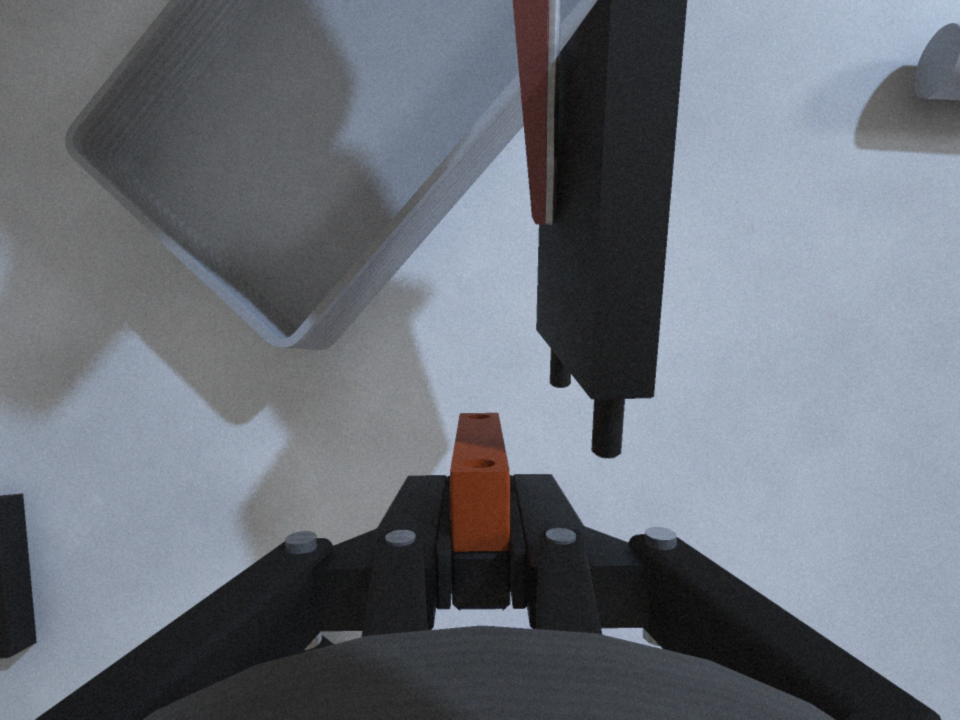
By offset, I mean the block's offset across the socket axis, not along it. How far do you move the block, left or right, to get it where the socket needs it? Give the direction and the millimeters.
21 mm left
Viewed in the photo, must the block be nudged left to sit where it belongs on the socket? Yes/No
Yes
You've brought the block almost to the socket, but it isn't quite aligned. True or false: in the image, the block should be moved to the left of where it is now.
True
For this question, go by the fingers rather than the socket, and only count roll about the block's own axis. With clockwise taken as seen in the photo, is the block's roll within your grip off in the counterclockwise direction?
Yes
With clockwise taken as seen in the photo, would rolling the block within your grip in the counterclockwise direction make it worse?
Yes
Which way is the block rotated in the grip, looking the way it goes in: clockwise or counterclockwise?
counterclockwise
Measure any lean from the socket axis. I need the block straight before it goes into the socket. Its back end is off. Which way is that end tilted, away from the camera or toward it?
Toward the camera.
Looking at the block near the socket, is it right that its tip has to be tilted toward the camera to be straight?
Yes
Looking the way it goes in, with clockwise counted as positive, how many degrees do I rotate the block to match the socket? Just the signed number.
+3
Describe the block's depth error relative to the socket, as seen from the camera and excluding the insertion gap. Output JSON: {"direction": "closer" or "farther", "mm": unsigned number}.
{"direction": "farther", "mm": 5}
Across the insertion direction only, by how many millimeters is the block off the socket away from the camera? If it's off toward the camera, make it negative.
+5 mm
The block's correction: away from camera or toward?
Toward the camera.
